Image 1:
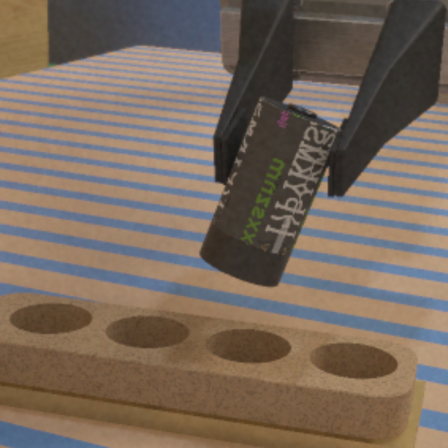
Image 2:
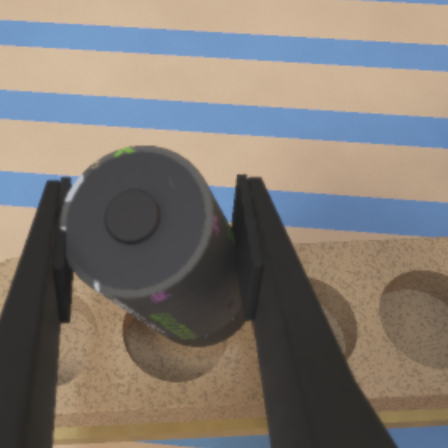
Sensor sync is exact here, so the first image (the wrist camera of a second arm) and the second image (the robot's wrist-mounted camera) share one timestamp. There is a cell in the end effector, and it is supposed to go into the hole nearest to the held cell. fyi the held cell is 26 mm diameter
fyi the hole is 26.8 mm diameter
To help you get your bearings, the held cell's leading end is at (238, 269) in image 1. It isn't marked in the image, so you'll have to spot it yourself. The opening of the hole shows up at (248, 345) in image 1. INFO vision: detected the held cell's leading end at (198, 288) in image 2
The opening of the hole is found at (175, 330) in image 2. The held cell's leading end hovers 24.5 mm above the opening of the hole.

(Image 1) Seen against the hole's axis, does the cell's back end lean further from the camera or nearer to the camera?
further
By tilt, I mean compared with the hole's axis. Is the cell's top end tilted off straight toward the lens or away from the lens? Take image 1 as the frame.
Away from the lens, 6 degrees.
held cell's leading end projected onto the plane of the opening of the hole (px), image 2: (191, 328)
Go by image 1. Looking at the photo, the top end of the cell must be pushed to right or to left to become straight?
left
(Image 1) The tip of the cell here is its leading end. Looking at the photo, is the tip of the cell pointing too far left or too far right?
It's pointing too far left.
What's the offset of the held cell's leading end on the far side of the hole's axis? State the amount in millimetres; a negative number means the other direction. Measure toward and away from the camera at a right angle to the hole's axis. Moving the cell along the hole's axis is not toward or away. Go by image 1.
1
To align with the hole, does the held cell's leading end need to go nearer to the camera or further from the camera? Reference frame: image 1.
nearer
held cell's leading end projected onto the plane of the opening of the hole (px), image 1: (234, 343)
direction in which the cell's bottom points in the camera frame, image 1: [-0.36, 0.89, 0.28]
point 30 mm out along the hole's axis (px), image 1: (253, 253)
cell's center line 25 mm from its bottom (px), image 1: (269, 193)
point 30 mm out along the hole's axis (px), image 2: (180, 279)
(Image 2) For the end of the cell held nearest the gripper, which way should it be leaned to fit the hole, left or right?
right
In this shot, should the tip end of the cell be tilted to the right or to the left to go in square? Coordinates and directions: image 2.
It should be tilted to the left.
